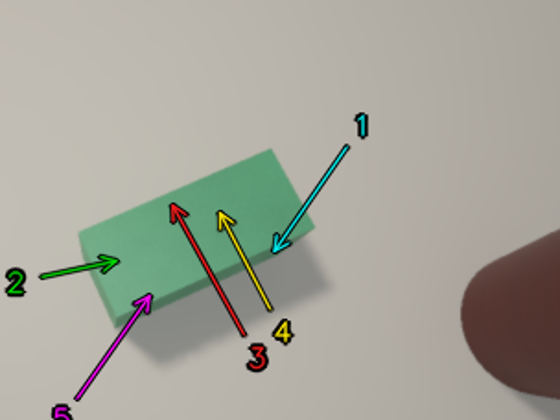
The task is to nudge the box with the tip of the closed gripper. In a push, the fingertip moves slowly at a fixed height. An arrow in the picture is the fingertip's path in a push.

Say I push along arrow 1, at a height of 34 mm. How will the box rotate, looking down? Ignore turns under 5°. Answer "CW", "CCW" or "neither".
CW
